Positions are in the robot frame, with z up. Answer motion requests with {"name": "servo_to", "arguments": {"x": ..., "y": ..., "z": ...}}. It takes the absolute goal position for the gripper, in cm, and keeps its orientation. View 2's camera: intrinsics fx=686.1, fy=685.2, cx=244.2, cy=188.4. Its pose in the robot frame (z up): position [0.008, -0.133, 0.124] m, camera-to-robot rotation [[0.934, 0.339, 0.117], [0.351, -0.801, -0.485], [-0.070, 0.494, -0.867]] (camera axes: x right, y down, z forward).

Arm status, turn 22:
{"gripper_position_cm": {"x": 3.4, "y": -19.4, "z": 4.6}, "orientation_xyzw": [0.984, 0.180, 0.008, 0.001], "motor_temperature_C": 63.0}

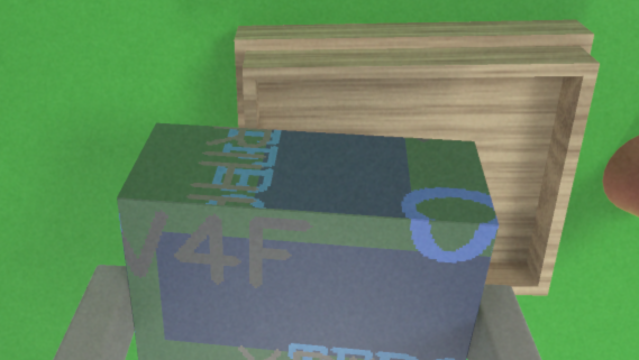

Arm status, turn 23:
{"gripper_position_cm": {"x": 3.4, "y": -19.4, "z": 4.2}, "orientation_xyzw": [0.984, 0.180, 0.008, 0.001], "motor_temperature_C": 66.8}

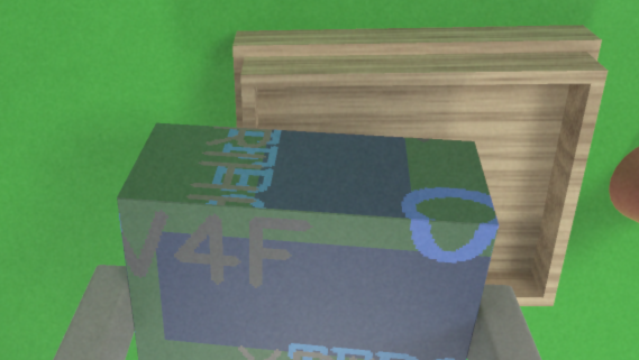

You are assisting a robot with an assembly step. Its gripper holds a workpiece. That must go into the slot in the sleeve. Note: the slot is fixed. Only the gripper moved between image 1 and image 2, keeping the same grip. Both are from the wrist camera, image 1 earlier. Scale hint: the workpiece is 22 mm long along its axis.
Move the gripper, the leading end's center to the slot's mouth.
{"name": "servo_to", "arguments": {"x": 5.0, "y": -18.6, "z": 3.3}}
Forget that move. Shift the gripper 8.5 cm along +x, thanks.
{"name": "servo_to", "arguments": {"x": 11.9, "y": -19.4, "z": 4.2}}
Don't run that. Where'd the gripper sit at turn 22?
{"x": 3.4, "y": -19.4, "z": 4.6}
